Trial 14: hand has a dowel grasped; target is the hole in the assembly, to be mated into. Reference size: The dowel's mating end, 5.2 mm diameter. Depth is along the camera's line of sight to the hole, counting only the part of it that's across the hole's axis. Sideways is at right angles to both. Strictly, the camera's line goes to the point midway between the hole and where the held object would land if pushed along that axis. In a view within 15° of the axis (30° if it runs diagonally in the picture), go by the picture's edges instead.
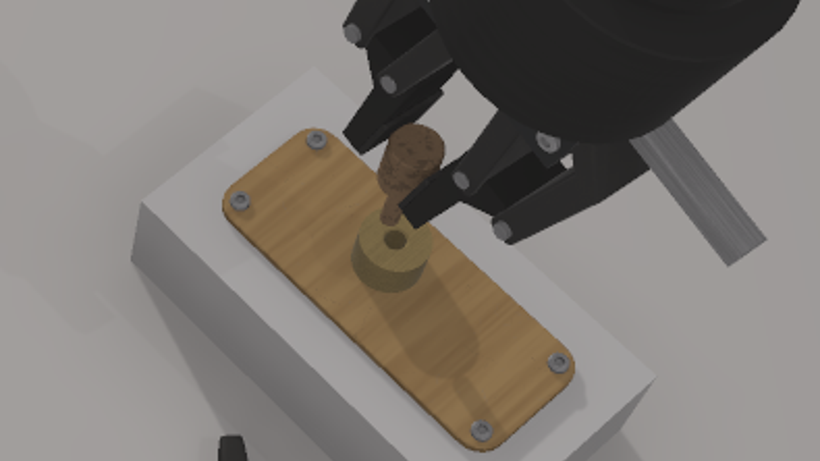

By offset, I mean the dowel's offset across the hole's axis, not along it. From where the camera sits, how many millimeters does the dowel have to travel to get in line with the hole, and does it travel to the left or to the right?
3.5 mm, to the right
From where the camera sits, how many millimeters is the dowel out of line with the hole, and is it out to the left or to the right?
3.5 mm, to the left
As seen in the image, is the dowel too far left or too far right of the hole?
Too far left
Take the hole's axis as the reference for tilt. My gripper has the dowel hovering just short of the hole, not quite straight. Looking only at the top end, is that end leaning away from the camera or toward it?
Away from the camera.
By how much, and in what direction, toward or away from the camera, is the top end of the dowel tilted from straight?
4.8° away from the camera
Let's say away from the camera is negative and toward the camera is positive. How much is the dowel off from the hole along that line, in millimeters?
-1.1 mm
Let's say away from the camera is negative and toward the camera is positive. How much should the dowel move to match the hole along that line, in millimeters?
+1.1 mm
